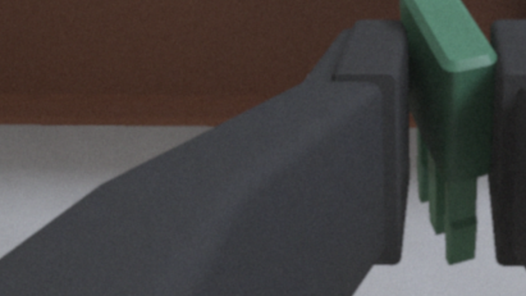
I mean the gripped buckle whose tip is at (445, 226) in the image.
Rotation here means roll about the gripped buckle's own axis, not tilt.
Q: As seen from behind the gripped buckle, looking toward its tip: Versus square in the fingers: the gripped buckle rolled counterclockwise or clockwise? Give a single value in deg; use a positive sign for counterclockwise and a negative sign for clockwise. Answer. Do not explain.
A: 20

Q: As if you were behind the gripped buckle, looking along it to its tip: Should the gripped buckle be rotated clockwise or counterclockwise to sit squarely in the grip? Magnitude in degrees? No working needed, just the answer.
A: 20° clockwise
